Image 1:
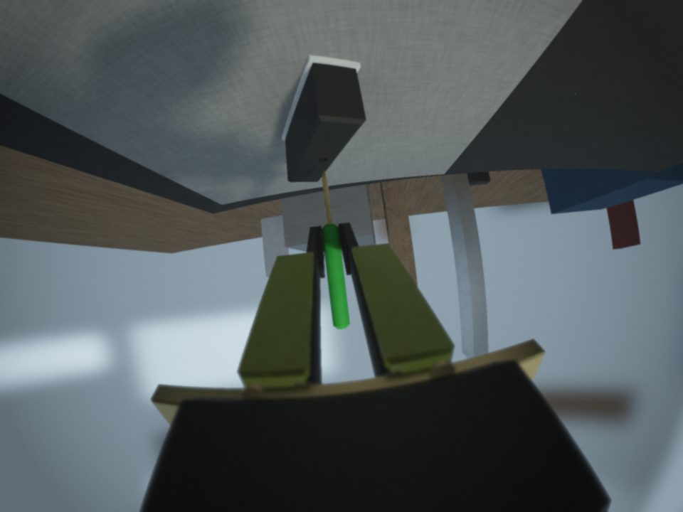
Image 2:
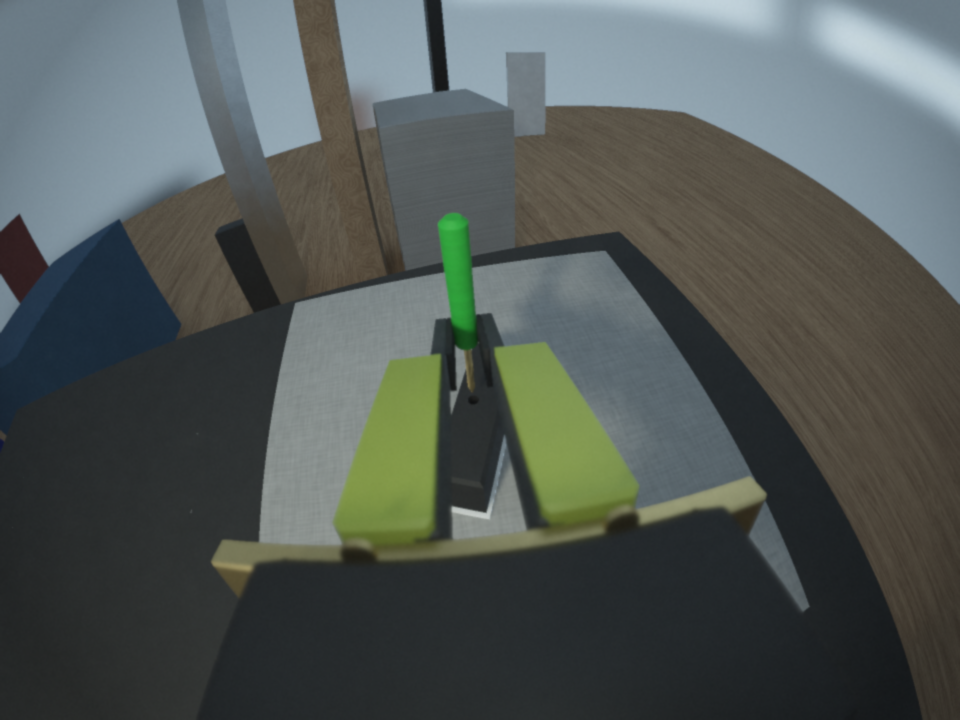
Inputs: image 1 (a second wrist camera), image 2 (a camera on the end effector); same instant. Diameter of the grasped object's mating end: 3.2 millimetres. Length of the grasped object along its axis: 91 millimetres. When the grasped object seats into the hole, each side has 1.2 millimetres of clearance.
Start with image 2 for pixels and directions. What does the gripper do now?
It's lined up and straight, so guide it straight in.

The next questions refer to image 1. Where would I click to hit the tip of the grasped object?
(323, 170)

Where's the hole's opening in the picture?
(322, 160)

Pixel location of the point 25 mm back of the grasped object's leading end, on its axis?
(328, 210)

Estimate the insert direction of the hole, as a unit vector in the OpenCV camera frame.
[-0.12, -0.99, 0.06]

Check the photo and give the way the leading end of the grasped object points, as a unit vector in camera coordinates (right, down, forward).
[-0.12, -0.99, 0.07]

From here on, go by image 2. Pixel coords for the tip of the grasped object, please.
(472, 392)

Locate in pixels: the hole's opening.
(473, 399)

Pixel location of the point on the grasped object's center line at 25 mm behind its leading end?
(468, 358)

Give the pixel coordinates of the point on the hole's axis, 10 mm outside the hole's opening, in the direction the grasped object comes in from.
(471, 387)

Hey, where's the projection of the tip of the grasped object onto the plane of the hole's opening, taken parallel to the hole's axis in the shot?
(473, 401)

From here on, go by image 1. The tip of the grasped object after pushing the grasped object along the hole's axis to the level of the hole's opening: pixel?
(322, 159)
